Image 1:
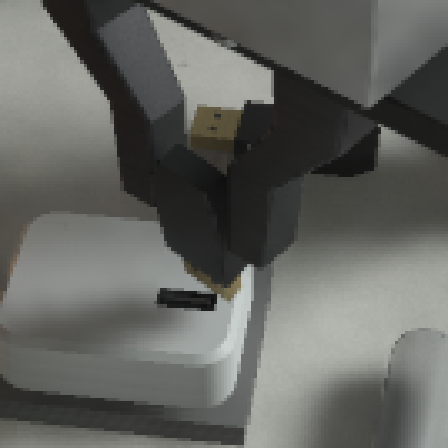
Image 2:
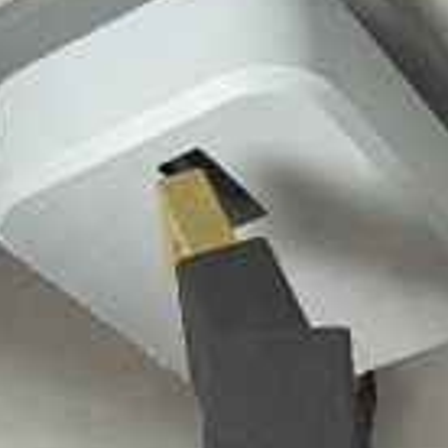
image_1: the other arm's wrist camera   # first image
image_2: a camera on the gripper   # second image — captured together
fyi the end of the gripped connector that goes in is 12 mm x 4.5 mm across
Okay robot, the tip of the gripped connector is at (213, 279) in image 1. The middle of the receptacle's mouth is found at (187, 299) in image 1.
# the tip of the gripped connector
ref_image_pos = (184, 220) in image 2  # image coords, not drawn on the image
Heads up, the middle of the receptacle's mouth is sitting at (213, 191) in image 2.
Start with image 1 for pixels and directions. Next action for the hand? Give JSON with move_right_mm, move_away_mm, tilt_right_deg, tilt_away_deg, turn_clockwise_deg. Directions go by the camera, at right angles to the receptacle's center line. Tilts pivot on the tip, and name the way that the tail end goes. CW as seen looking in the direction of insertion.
{"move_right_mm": -5.6, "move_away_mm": 1.4, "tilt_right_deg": 5, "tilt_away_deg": 18, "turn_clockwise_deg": -31}
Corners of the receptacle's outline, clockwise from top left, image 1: (159, 287), (218, 293), (214, 311), (155, 305)
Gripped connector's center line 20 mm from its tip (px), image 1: (204, 235)
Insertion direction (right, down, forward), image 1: [-0.01, 0.73, 0.68]
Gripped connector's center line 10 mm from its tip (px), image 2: (218, 293)
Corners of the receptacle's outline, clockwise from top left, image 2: (154, 167), (199, 146), (270, 213), (227, 232)
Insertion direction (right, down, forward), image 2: [-0.06, -0.84, 0.53]
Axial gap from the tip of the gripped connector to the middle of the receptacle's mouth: 7.4 mm
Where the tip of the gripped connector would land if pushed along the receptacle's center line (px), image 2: (182, 158)
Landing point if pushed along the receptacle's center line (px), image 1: (213, 303)
